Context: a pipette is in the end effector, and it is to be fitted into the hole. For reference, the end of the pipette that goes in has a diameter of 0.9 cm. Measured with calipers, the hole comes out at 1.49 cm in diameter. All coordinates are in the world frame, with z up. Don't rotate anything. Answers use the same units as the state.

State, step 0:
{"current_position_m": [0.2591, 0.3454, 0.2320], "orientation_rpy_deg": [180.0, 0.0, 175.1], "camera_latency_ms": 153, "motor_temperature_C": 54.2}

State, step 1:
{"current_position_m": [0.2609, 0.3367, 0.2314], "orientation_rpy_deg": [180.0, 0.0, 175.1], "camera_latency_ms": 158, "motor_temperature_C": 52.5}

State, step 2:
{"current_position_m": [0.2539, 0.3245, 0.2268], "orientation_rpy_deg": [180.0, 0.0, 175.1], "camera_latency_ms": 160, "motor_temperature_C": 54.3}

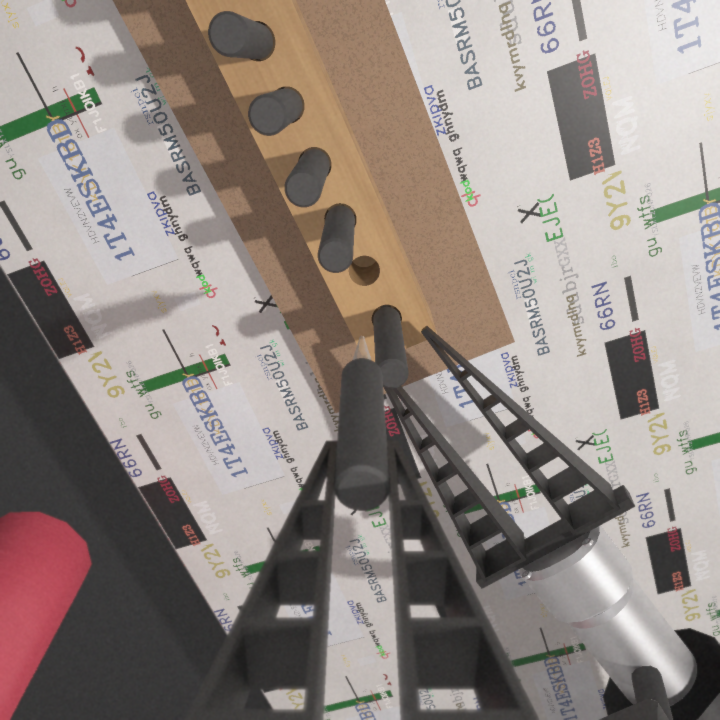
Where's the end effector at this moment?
[0.2539, 0.3245, 0.2268]
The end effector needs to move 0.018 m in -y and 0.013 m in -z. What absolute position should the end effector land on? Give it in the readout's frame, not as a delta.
[0.2539, 0.3065, 0.2138]
